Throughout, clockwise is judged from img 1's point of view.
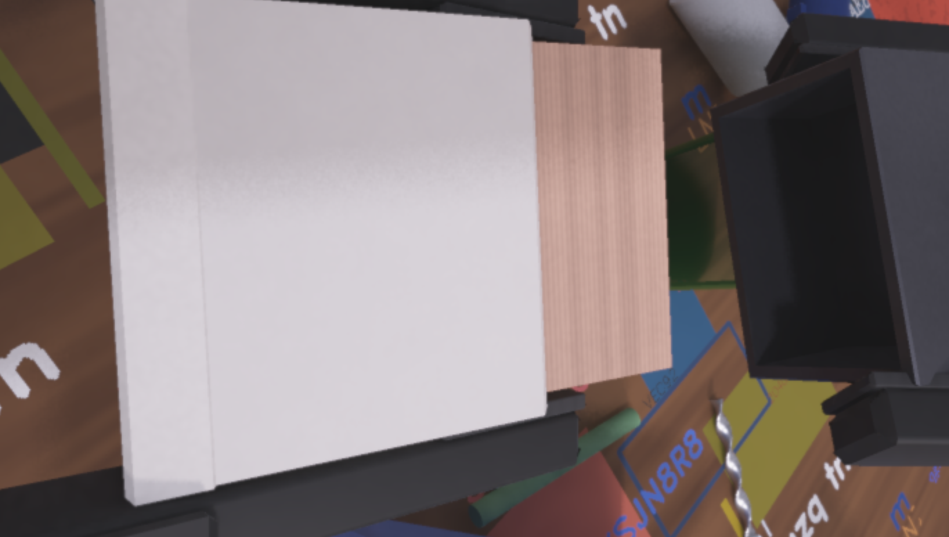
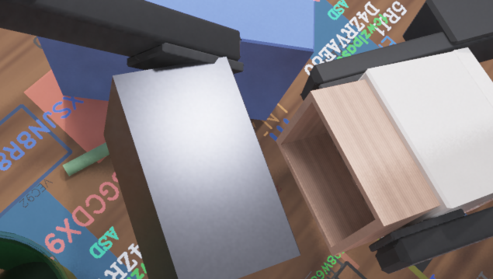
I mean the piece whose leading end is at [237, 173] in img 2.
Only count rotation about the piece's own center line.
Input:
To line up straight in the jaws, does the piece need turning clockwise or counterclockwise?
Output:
Counterclockwise

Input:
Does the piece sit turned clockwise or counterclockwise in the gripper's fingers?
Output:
Clockwise
